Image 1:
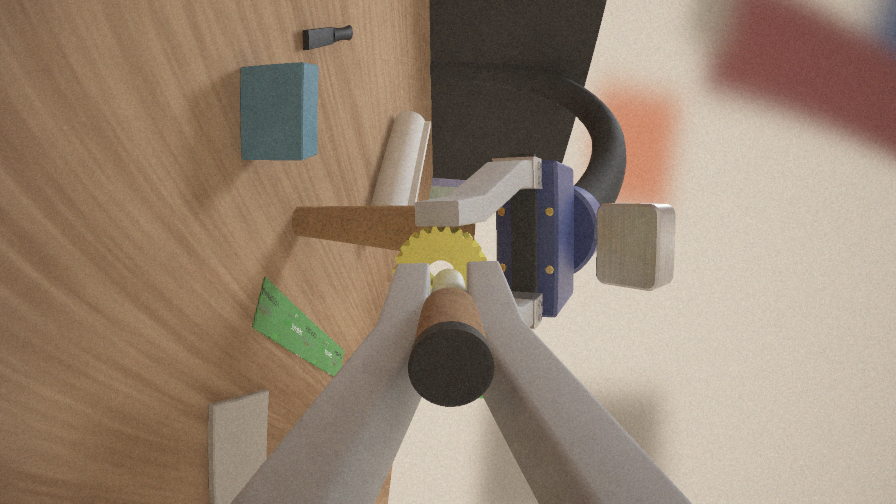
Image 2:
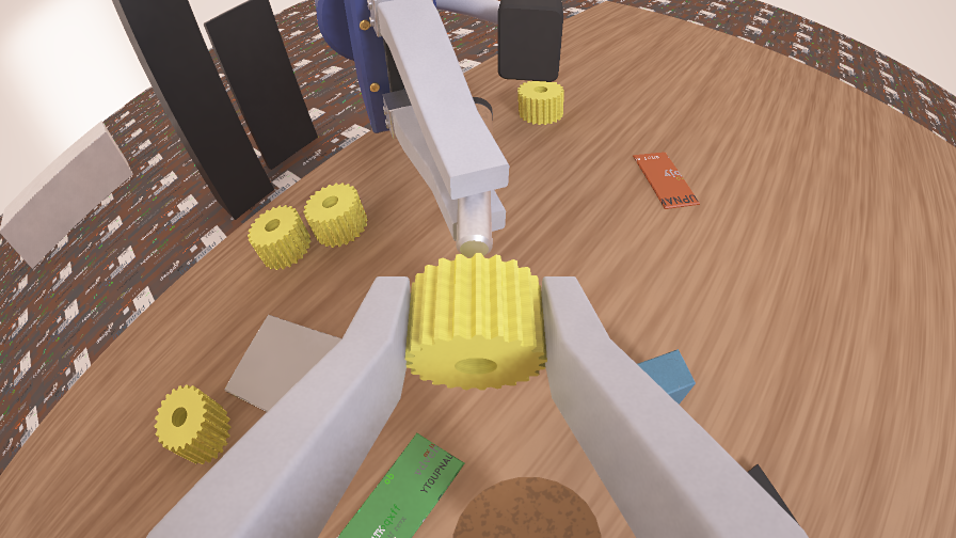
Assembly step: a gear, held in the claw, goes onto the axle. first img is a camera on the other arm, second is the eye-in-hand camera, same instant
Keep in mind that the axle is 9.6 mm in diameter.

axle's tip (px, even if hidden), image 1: (448, 283)
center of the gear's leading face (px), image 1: (440, 274)
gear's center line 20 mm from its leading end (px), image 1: (441, 265)
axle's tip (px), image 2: (474, 249)
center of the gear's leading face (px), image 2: (476, 292)
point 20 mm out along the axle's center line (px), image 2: (474, 315)
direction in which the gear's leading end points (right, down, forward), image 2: [0.00, -0.81, 0.58]
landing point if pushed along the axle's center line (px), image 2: (476, 255)
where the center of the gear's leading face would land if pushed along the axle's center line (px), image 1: (440, 282)
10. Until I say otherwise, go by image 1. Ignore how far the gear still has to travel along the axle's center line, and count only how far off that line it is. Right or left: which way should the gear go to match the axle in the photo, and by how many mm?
Right, 2 mm
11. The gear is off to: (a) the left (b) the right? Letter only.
a
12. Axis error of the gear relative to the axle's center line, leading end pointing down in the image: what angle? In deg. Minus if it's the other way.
-0.2
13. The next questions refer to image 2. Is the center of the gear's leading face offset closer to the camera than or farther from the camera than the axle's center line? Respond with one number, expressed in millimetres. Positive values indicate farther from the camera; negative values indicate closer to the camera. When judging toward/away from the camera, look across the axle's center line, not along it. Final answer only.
2
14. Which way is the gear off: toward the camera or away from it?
Away from the camera, 2 mm.
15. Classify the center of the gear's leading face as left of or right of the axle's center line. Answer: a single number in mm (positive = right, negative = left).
0
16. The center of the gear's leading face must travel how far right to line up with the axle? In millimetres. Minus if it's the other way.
0
